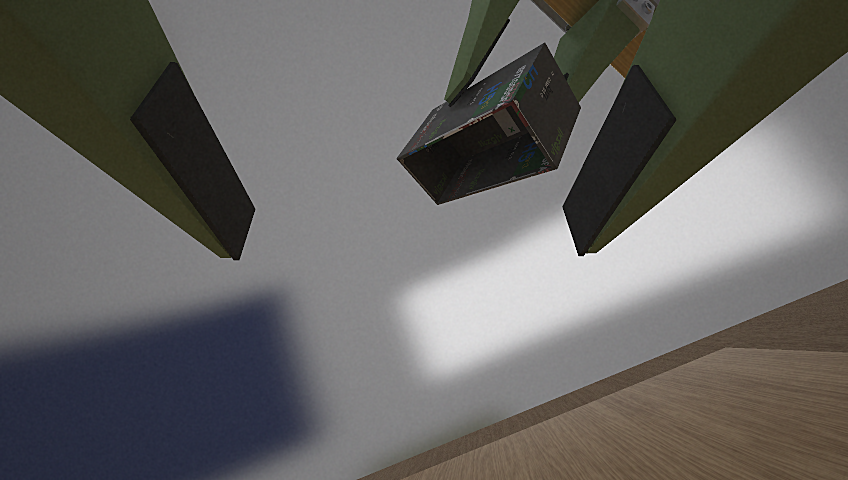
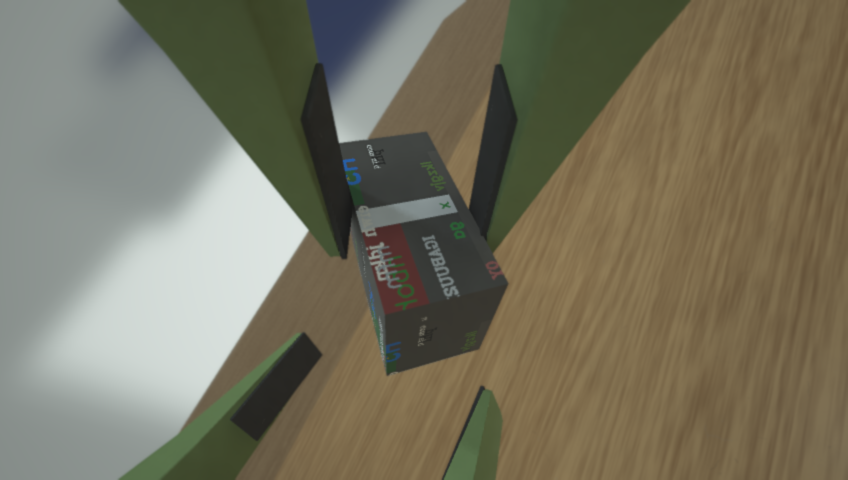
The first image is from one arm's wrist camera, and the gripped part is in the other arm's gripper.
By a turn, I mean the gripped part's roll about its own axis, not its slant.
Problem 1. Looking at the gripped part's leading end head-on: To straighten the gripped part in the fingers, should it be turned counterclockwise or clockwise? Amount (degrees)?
16° counterclockwise
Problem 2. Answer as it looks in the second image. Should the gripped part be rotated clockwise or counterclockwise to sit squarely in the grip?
Clockwise
